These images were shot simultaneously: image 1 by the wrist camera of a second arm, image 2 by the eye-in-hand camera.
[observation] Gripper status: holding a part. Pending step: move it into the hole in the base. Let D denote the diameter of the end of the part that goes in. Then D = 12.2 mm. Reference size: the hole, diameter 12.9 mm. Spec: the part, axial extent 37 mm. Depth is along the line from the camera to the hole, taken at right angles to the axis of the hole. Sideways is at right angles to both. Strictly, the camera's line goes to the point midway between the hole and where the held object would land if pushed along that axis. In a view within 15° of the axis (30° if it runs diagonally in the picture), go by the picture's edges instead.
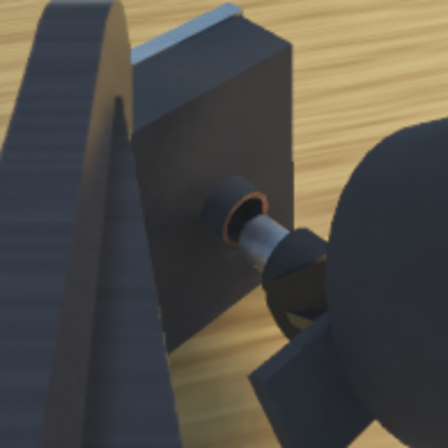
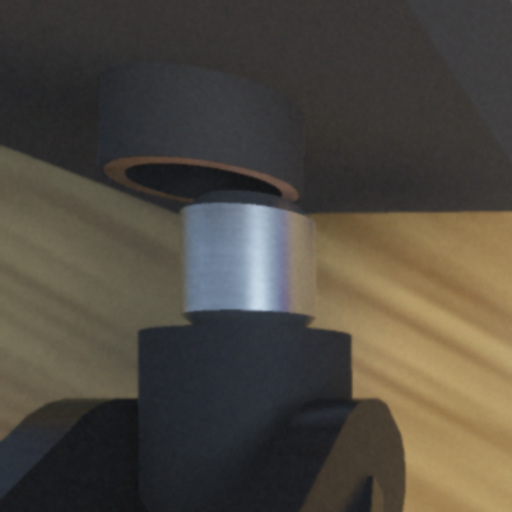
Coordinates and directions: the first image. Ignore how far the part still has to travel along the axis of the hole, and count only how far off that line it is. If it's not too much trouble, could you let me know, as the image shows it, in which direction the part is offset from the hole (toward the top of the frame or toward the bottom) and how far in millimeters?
Toward the bottom of the frame, 1.9 mm
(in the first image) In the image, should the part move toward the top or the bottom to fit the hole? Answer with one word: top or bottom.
top
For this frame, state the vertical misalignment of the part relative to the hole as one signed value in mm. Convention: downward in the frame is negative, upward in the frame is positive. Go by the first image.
-1.9 mm
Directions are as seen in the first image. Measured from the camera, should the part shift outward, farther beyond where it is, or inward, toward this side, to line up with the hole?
Inward
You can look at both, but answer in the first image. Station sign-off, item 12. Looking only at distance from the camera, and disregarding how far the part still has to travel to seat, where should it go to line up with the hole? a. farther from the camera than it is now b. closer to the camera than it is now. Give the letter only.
b
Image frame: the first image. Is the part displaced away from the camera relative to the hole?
Yes
